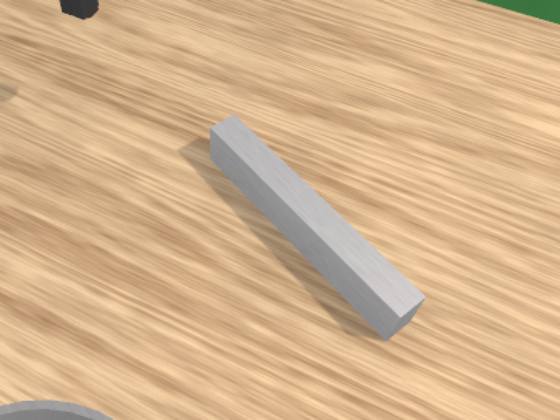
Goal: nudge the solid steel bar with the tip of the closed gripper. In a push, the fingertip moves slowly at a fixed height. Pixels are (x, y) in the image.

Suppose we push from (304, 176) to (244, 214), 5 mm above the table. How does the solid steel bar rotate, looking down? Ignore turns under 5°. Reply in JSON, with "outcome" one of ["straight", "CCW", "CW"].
{"outcome": "CCW"}
